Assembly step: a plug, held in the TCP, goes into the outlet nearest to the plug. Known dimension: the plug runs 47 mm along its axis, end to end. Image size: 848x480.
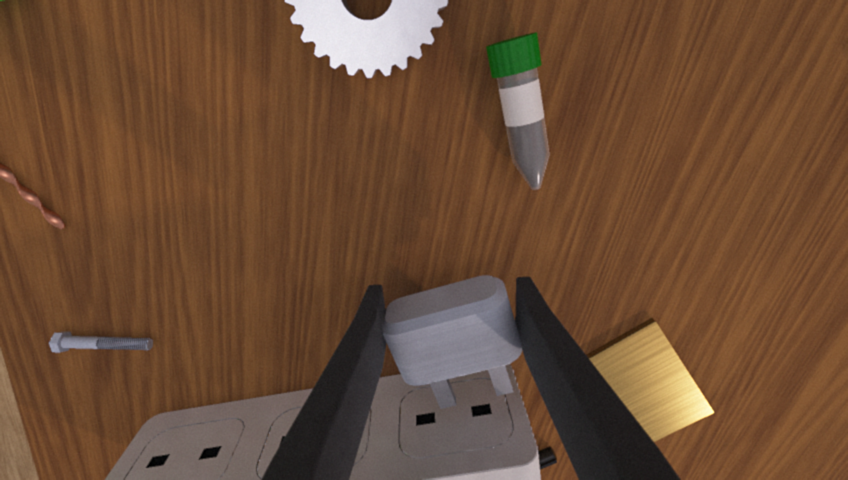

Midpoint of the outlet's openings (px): (453, 414)
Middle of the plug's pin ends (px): (476, 397)
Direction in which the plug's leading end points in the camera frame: [0.31, 0.86, 0.40]
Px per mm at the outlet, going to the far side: 2.0
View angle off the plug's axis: 46 degrees
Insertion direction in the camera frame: [0.18, 0.89, 0.41]
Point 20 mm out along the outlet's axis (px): (445, 375)
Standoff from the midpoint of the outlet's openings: 7.5 mm
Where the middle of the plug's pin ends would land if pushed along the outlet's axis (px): (478, 412)
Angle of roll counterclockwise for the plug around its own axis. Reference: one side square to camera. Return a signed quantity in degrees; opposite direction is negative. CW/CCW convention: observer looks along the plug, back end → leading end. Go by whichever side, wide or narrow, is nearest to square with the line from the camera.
-10
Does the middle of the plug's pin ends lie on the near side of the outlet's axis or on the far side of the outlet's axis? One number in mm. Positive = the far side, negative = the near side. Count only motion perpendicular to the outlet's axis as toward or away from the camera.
-1.0
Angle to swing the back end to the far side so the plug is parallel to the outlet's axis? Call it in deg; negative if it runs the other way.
-1
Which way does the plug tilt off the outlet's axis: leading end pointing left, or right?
Right
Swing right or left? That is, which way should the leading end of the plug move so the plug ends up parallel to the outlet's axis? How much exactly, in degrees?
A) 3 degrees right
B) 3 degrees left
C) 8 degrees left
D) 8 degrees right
C
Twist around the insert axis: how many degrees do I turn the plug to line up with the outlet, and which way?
3°, counterclockwise
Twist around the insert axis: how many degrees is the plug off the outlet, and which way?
3°, clockwise
